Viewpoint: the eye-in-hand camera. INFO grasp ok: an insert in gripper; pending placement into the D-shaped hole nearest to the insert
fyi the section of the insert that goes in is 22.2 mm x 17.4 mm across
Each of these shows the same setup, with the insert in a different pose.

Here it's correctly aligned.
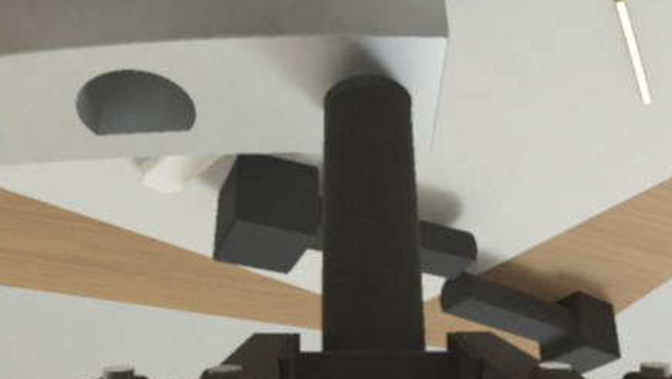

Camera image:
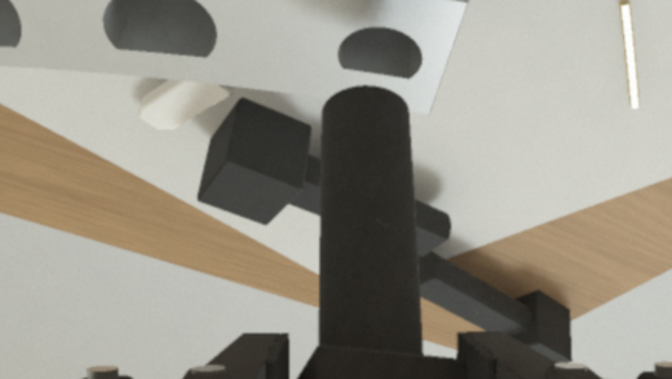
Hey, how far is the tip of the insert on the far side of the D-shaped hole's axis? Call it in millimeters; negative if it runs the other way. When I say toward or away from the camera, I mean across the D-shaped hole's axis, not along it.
-0.3
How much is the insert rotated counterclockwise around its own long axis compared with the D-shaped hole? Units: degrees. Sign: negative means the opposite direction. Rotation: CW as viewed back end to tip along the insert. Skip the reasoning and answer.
-9
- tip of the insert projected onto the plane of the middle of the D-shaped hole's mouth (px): (371, 55)
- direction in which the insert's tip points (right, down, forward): [-0.02, -0.92, 0.39]
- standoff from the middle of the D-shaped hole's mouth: 20.4 mm

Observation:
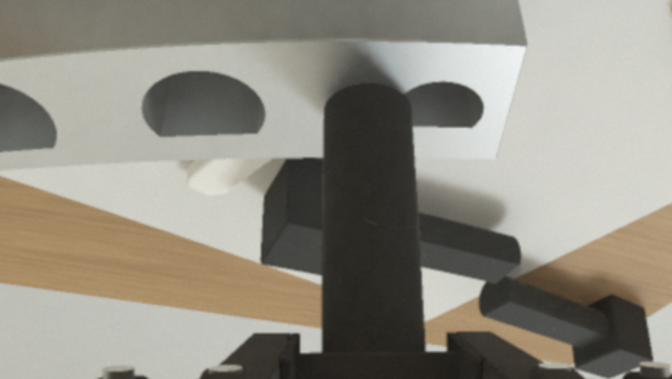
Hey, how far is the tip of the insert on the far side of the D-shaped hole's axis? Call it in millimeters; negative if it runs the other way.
-2.7
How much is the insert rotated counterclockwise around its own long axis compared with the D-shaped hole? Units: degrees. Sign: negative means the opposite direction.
0
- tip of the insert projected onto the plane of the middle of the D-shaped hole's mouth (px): (367, 108)
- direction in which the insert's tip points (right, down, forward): [-0.02, -0.93, 0.37]
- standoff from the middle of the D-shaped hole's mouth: 0.5 mm

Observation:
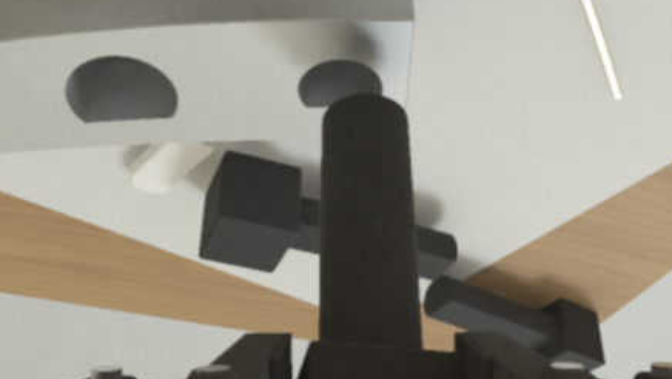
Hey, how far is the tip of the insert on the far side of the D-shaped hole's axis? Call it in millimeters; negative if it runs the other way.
-1.1
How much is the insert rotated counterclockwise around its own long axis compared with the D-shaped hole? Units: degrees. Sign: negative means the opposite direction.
-11
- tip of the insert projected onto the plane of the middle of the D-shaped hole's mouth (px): (364, 87)
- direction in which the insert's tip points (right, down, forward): [-0.02, -0.90, 0.44]
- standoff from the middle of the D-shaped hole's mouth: 12.4 mm

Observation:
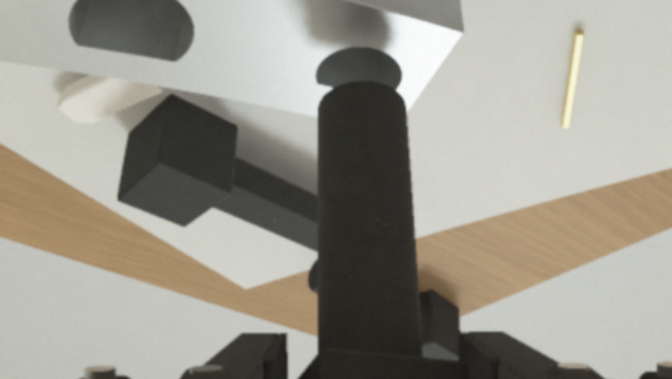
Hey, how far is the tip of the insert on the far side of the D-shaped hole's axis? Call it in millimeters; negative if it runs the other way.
-2.4
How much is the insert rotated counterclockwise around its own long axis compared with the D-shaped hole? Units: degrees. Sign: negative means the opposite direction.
2
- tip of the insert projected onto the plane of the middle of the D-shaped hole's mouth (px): (361, 70)
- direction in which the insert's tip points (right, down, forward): [-0.03, -0.93, 0.36]
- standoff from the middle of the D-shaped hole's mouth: 12.5 mm

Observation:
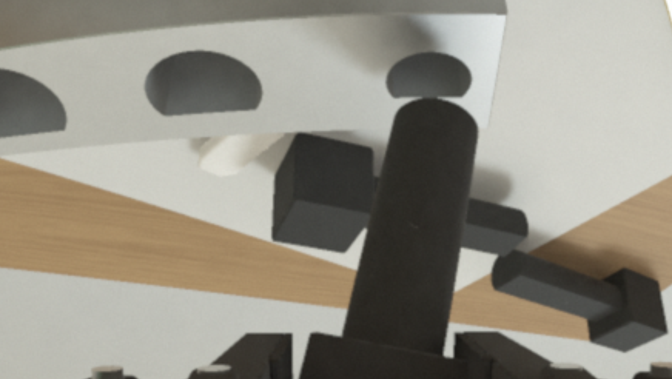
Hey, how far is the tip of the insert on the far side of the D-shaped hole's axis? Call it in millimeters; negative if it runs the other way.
2.5
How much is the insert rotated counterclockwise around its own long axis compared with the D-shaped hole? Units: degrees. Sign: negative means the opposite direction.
-3
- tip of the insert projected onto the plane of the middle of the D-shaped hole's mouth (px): (432, 87)
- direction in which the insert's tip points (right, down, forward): [0.19, -0.88, 0.43]
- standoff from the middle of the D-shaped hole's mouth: 13.4 mm

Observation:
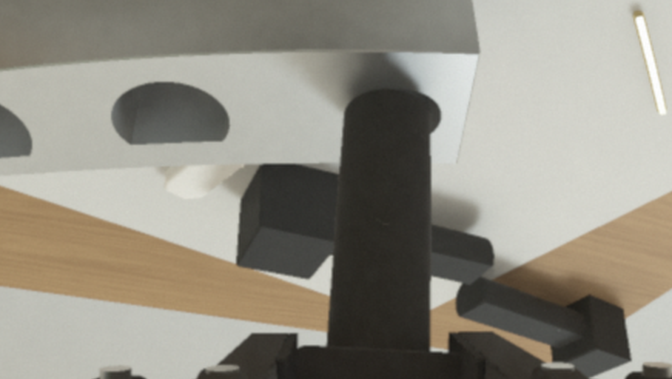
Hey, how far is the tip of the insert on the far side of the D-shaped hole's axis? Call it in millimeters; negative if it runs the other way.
-4.6
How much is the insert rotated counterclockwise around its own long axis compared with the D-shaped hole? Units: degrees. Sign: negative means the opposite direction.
0
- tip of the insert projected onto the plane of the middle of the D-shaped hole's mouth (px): (386, 107)
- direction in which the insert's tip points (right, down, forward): [0.04, -0.91, 0.41]
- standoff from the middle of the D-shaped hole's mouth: 3.1 mm

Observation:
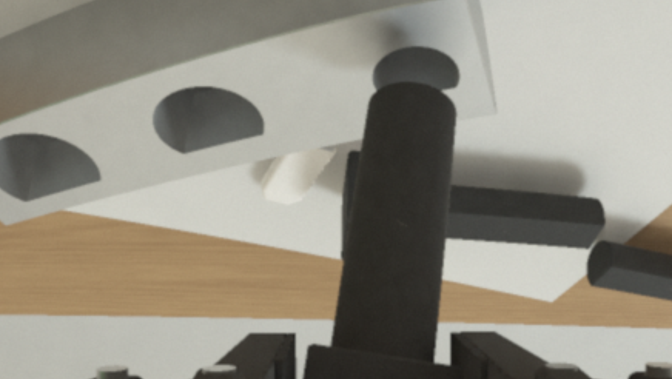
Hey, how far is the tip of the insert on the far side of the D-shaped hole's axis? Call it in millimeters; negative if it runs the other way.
-1.4
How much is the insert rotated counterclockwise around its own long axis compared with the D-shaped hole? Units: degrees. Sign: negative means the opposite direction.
-24
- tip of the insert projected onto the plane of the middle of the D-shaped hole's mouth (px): (410, 74)
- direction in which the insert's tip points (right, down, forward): [0.12, -0.93, 0.35]
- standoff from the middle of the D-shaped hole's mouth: 12.1 mm
